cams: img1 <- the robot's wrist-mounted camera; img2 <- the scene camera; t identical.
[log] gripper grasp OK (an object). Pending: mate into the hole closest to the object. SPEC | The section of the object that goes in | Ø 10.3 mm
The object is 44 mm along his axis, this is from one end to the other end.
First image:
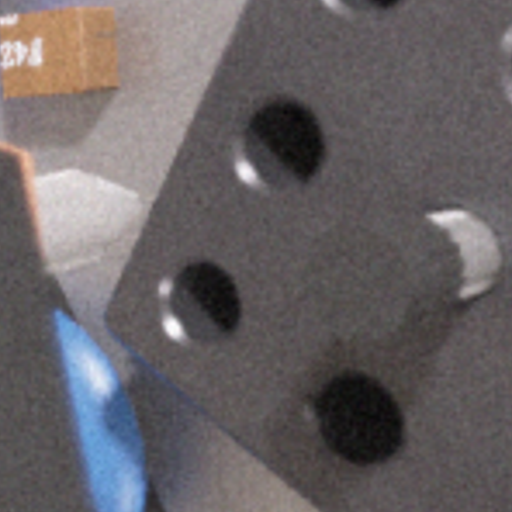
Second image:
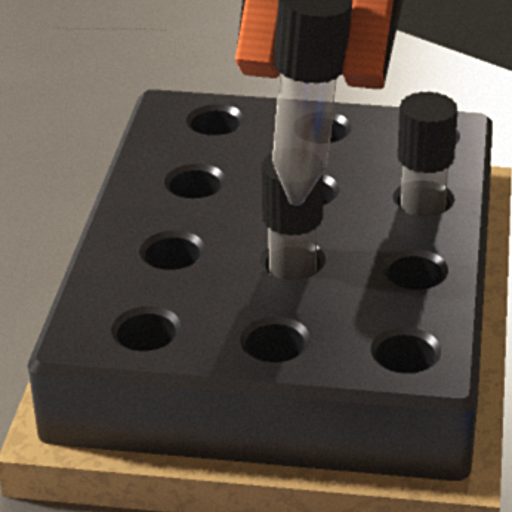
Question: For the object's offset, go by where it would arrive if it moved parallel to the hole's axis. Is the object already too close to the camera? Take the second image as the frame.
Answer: No
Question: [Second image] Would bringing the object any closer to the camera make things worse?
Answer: No
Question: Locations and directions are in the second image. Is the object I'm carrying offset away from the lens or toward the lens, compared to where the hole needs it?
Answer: It's offset away from the lens.
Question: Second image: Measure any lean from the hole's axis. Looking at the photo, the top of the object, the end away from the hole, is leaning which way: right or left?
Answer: right
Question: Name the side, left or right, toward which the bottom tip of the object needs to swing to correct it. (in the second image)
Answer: right
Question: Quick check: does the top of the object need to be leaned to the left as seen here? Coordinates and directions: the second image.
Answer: Yes.
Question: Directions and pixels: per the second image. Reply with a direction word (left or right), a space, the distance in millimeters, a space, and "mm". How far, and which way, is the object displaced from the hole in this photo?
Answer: right 4.4 mm
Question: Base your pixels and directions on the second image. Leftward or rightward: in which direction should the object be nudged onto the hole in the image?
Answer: Leftward
